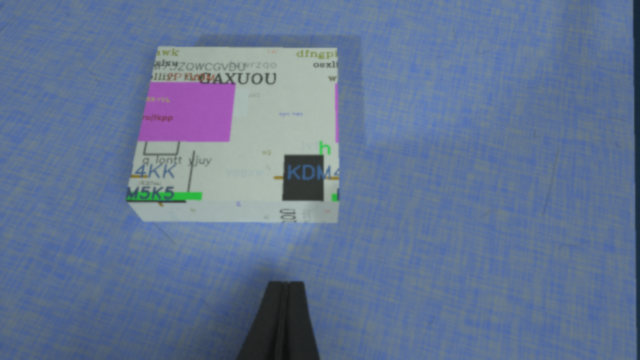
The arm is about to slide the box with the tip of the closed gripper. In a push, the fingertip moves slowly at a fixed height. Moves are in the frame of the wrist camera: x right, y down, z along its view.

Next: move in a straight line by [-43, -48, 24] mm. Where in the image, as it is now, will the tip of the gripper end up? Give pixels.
[180, 168]

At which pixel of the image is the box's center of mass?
[244, 131]

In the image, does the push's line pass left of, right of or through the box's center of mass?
Left of it

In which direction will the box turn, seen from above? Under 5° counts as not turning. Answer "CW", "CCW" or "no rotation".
CW

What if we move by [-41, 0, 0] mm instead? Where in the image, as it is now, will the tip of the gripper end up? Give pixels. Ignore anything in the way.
[165, 307]

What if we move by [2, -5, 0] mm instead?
[291, 291]

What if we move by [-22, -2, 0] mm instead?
[222, 301]

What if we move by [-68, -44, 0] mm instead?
[86, 178]
